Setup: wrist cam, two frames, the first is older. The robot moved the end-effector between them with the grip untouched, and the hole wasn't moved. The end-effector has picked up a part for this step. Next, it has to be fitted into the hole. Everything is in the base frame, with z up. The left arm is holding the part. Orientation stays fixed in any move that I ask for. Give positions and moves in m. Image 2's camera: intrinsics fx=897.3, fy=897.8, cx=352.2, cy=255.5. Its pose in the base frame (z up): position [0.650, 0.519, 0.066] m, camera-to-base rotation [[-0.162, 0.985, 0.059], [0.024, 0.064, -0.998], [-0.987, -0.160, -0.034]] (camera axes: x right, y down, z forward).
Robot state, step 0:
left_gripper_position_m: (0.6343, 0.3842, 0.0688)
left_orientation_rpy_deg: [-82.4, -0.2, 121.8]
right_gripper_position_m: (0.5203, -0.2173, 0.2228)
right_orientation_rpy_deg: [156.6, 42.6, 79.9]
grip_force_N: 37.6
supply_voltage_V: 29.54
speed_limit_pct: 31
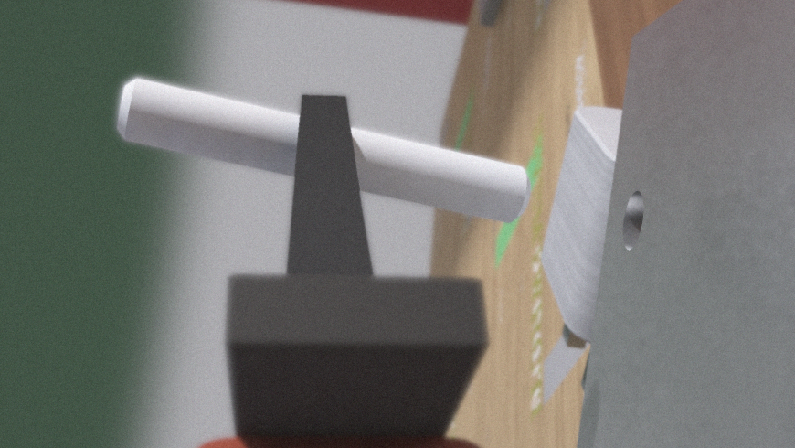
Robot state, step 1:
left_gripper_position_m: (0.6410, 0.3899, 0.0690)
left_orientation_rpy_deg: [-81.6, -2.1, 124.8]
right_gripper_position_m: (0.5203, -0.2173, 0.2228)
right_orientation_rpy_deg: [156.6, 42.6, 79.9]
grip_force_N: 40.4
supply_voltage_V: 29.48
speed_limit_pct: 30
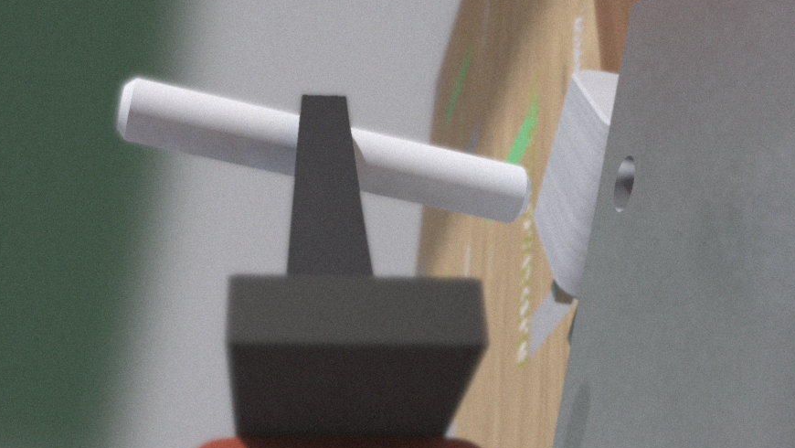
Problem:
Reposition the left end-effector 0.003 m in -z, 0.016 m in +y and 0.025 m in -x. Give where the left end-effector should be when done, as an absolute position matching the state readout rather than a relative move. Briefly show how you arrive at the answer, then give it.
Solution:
Now at (0.6410, 0.3899, 0.0690)
Move by (-0.0250, 0.0160, -0.0030)
x: 0.6410 - 0.0250 = 0.6160
y: 0.3899 + 0.0160 = 0.4059
z: 0.0690 - 0.0030 = 0.0660
=> (0.6160, 0.4059, 0.0660)
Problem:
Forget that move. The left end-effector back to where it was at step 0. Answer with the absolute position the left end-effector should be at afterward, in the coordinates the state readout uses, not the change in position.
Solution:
(0.6343, 0.3842, 0.0688)
